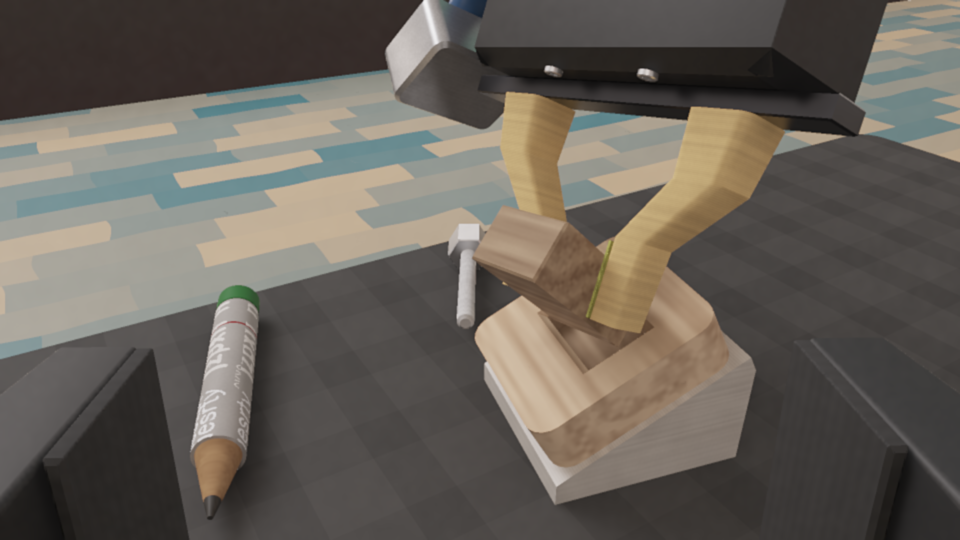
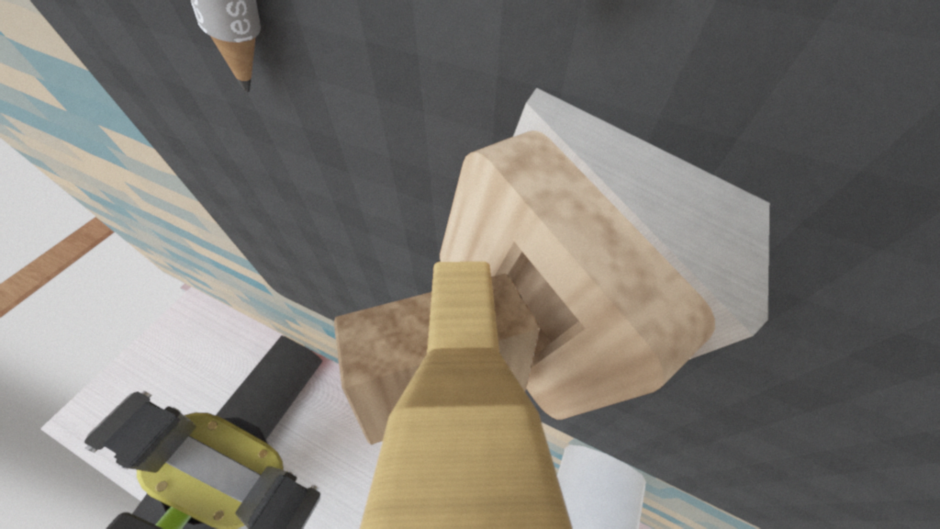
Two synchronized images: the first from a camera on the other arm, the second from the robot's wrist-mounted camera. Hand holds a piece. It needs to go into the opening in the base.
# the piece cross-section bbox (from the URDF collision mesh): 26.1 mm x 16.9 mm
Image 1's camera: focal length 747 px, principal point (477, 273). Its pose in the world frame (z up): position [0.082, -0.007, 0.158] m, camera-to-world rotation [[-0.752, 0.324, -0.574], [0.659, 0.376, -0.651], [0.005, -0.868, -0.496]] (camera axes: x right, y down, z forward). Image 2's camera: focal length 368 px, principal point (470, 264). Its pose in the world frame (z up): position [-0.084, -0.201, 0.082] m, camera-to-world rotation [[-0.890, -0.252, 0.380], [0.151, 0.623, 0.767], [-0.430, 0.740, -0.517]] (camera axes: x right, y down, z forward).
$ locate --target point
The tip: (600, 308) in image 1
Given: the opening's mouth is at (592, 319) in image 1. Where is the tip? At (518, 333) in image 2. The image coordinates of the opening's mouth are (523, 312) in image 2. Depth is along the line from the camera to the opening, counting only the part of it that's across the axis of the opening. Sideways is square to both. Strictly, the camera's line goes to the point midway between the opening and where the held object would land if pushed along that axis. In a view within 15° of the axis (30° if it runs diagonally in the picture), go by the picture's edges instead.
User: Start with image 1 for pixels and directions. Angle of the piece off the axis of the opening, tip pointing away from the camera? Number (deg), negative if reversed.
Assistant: 8
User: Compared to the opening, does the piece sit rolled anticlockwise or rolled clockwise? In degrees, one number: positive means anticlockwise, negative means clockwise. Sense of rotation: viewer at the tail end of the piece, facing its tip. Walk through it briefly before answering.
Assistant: Across its tip, its midline runs from (587, 331) to (613, 284)
Matched to the opening, that would run from (581, 327) to (619, 288)
So it's rolled about 20° anticlockwise
So: 20
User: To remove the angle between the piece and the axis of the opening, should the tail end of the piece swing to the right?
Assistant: Yes
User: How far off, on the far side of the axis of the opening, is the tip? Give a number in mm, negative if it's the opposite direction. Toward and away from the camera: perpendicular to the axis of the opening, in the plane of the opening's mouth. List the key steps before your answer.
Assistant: Image 1: tip at (600, 308), opening at (592, 319)
Image 2: tip at (518, 333), opening at (523, 312)
Let g be the gap along the axis, d the offset away from image 1's camera, and s the offset to the right in image 1
s ≈ 3.6 mm
In image 1 it looks 1.8 mm out along the axis: 0.74 g + 0.67 d - 0.01 s = 1.8
In image 2 it looks 3.9 mm out along the axis: 0.88 g - 0.48 d + 0.01 s = 3.9
Solving: g = 3.7 mm, d = -1.3 mm
So: -1.3
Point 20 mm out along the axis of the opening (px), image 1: (566, 272)
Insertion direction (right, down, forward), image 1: [0.44, 0.69, 0.57]
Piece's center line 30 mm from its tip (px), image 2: (396, 370)
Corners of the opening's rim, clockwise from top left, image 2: (516, 252), (574, 324), (528, 360), (486, 303)
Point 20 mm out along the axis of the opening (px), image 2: (457, 355)
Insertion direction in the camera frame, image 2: [0.80, -0.43, 0.43]
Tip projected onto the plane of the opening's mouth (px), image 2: (529, 325)
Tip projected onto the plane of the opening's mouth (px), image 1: (604, 316)
